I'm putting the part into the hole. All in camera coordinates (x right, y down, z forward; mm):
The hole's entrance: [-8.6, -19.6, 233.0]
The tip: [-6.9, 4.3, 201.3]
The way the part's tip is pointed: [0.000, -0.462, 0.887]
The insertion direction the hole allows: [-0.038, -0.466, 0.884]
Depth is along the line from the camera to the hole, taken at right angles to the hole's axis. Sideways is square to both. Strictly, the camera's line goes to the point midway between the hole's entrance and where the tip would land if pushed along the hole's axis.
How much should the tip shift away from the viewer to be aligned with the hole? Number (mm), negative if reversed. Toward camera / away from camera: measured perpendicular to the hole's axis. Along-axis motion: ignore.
-6.3
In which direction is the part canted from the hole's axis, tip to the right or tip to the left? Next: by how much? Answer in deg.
right, 2°
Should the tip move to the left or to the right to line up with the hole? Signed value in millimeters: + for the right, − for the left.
-0.2
